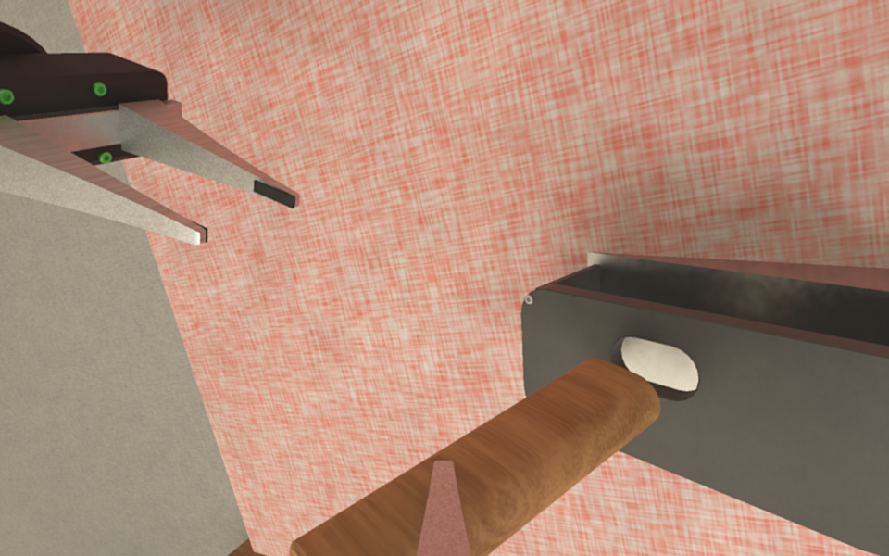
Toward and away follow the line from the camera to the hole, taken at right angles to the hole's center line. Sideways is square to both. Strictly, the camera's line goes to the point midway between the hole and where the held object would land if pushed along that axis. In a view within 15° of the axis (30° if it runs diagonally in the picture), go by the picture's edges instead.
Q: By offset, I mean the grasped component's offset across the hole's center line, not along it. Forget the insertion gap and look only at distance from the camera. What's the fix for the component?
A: Move it toward the camera.

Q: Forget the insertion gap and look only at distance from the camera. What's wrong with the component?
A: Too far from the camera.

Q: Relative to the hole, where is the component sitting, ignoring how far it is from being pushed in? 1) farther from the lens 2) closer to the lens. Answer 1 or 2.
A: 1

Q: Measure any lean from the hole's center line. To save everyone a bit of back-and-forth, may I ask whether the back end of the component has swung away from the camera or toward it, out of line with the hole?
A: Away

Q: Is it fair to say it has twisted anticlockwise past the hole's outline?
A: No

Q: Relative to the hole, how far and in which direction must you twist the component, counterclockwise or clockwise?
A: Twist it 4.1° counterclockwise.

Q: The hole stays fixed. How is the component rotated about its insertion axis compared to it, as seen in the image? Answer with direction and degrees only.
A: clockwise 4.1 degrees
